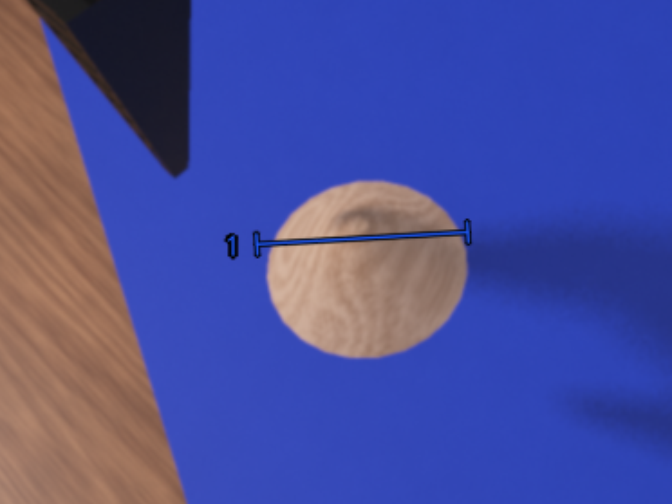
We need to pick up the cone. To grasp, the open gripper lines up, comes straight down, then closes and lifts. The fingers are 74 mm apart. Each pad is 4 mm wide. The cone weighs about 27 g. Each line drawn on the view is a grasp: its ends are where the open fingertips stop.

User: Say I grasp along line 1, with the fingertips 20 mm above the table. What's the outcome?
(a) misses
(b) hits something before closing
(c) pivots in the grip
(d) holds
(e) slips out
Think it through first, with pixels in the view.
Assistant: Open fingertips: (256, 244) and (467, 232)
Way in: clear.
The fingers overlap it by 10 mm from their tips.
They meet a corner or a slope.
That's too steep for friction to hold.
Answer: e
